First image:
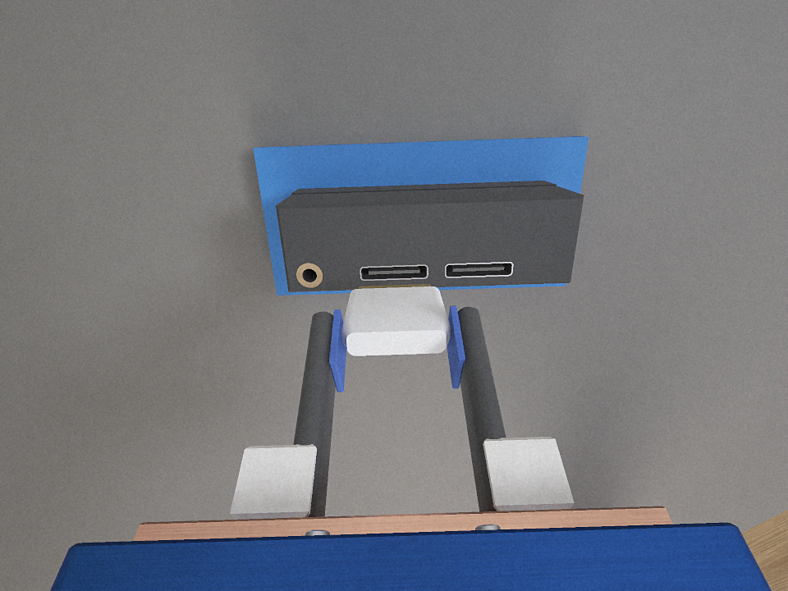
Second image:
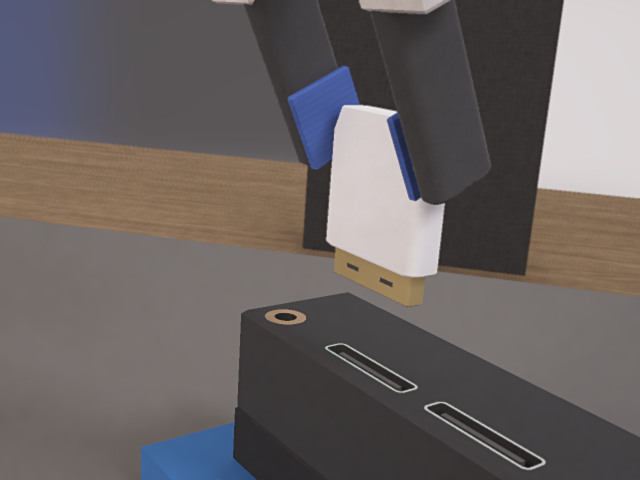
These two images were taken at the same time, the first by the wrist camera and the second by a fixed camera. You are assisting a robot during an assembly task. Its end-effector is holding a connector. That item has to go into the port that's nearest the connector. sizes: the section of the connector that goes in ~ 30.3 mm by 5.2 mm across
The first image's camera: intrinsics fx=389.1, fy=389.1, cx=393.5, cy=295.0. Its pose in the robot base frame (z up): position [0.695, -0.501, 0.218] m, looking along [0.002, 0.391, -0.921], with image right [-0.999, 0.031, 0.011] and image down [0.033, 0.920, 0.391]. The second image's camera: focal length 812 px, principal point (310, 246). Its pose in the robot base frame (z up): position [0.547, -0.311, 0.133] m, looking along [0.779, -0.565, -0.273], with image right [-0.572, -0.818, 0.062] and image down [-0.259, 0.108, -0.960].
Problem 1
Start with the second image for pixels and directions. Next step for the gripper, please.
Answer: It's lined up and straight, so slide it straight in.
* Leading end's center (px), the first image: (394, 290)
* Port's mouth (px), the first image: (394, 272)
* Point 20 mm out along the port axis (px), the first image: (394, 288)
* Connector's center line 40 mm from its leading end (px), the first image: (396, 337)
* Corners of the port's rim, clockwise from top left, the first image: (361, 267), (427, 265), (426, 277), (361, 279)
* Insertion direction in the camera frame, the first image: [-0.01, -0.39, 0.92]
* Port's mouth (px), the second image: (369, 366)
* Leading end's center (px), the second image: (375, 287)
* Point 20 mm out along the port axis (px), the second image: (375, 294)
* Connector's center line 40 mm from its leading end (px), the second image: (390, 130)
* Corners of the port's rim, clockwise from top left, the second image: (325, 347), (342, 343), (417, 387), (399, 392)
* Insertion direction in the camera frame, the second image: [-0.06, 0.96, 0.27]
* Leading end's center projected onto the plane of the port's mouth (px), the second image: (368, 366)
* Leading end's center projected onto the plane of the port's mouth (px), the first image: (394, 273)
